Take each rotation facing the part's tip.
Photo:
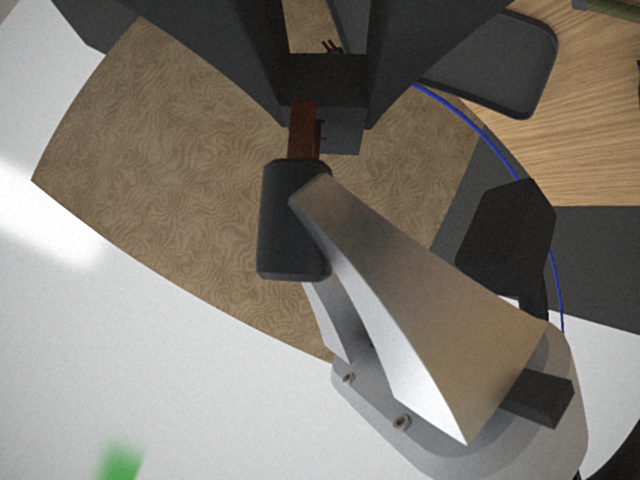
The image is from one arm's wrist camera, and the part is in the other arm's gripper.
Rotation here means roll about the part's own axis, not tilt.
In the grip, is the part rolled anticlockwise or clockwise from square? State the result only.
clockwise

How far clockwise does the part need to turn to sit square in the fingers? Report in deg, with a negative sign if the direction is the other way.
-24
